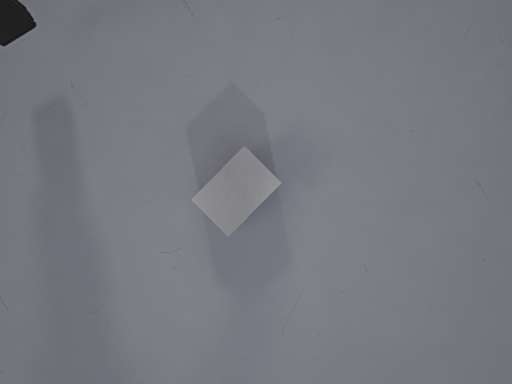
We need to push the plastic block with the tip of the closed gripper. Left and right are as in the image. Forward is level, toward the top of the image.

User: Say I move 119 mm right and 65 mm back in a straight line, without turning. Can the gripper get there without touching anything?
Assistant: No.
